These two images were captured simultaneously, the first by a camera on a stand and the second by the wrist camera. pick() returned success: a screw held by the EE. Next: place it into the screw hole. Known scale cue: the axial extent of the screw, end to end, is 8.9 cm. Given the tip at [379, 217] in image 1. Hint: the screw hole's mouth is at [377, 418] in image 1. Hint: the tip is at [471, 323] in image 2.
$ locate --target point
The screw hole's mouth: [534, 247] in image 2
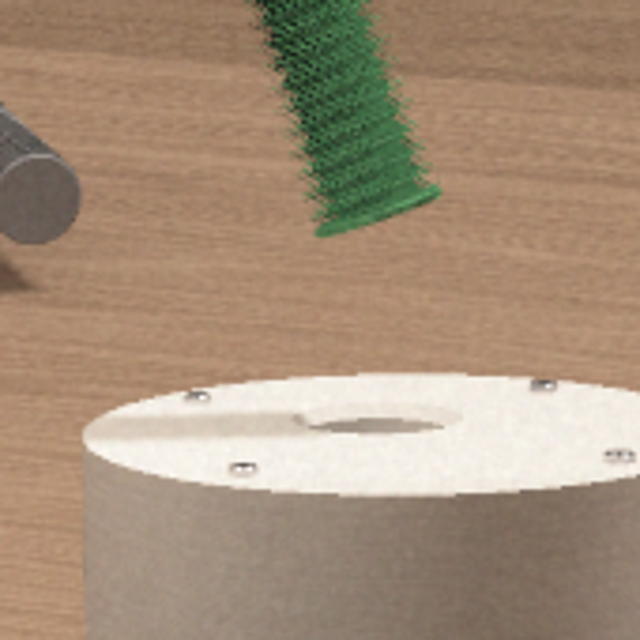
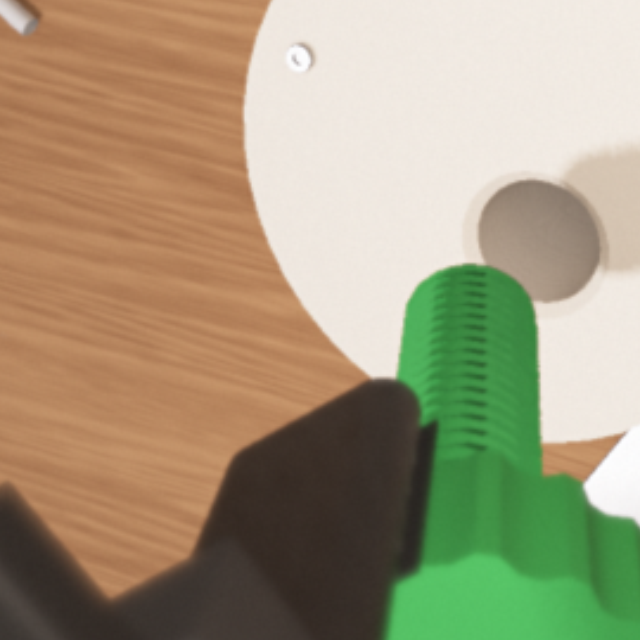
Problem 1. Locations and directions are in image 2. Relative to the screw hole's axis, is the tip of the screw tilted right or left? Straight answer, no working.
Left

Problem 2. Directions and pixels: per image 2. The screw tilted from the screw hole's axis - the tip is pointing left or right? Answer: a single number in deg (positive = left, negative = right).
19

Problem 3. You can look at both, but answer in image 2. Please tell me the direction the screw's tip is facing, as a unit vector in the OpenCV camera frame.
[0.00, -0.60, 0.80]

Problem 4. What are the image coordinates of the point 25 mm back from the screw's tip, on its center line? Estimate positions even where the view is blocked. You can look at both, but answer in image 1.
[326, 52]

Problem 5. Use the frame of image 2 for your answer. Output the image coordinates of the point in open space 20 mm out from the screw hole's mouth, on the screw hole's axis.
[492, 297]

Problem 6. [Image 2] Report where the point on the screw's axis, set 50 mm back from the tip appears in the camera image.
[460, 522]

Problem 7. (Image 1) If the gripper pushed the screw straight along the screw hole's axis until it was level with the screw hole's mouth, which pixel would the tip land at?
[377, 418]

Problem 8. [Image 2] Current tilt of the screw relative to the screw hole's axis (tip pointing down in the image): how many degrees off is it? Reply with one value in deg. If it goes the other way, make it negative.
-1

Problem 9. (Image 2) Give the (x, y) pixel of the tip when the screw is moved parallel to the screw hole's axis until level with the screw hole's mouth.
[534, 247]

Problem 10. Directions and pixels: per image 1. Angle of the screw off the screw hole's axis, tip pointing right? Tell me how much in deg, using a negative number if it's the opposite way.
18

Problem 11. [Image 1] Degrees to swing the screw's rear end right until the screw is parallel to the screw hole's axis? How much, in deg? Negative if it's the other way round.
18
